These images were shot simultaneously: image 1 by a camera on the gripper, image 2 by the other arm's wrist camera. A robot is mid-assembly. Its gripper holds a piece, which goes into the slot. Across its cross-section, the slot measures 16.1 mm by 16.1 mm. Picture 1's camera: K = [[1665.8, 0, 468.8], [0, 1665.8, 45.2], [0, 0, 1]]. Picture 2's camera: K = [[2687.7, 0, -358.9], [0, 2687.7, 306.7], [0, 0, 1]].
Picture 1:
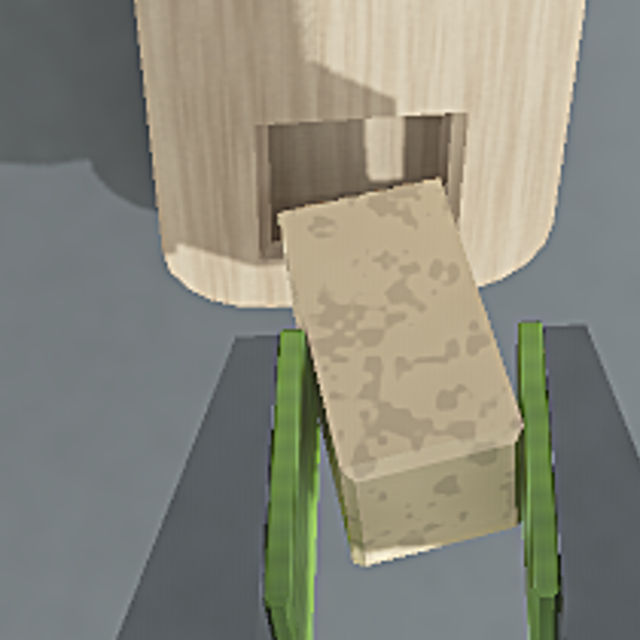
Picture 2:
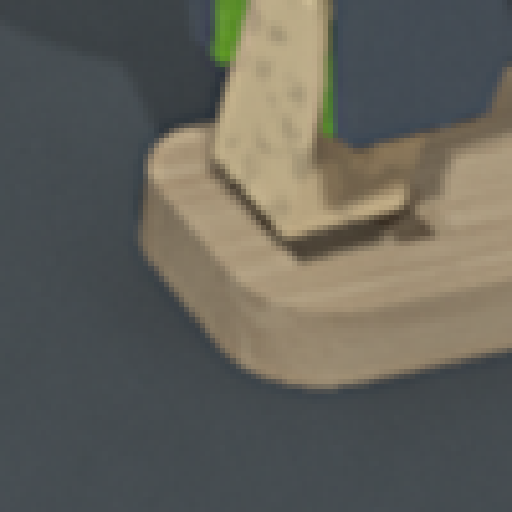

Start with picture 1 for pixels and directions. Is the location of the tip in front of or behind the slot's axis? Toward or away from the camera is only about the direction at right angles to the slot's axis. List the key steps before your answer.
Picture 1: tip at (362, 240), slot at (360, 188)
Picture 2: tip at (304, 186), slot at (334, 201)
Let g be the gap along the axis, d the offset away from picture 1's camera, and s the offset to the right in picture 1
s ≈ -0.4 mm
In picture 1 it looks 4.6 mm out along the axis: 0.76 g + 0.65 d = 4.6
In picture 2 it looks 1.0 mm out along the axis: 0.84 g - 0.35 d - 0.42 s = 1.0
Solving: g = 2.6 mm, d = 4.0 mm
=> behind

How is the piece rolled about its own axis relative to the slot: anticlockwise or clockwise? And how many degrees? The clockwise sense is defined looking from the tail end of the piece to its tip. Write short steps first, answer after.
Across its tip, its midline runs from (294, 255) to (430, 225)
Matched to the slot, that would run from (294, 251) to (430, 228)
So it's rolled about 5° anticlockwise
=> anticlockwise, 5 degrees

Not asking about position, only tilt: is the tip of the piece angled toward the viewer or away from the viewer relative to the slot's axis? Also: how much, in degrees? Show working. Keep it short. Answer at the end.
Tip at (362, 240)
20 mm back along its center line: (415, 423)
If it were straight, that would be at (386, 430)
The difference has a component of 1.5 px toward the viewer
At about 6.65 px/mm, that's 1.5 / 6.65 = 0.2 mm
Its tail end leans asin(0.2 / 20) = 1° that way, so its tip points away from the viewer
=> away, 1 degree

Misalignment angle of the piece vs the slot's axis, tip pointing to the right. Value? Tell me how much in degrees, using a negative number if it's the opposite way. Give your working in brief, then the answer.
Tip at (362, 240)
20 mm back along its center line: (415, 423)
If it were straight, that would be at (386, 430)
The difference has a component of 30.1 px to the right
At about 12.23 px/mm, that's 30.1 / 12.23 = 2.5 mm
Its tail end leans asin(2.5 / 20) = 7° that way, so its tip points to the left
=> -7

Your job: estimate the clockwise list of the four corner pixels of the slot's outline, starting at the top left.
(268, 133), (454, 122), (445, 239), (272, 251)

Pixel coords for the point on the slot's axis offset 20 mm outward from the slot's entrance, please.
(383, 375)

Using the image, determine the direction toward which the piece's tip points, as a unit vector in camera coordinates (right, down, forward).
[-0.26, -0.67, 0.69]

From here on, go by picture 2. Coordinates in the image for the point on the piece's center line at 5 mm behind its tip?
(314, 150)

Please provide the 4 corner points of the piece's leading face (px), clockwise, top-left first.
(222, 162), (322, 138), (388, 210), (285, 236)

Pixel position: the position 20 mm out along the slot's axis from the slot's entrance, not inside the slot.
(361, 39)

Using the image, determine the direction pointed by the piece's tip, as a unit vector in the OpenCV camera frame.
[-0.04, 0.73, 0.68]

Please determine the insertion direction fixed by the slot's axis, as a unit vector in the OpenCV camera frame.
[0.01, 0.80, 0.60]

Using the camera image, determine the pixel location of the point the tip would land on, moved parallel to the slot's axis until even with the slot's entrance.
(301, 207)

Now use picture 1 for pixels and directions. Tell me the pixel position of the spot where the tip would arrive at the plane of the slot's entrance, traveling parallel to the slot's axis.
(360, 216)
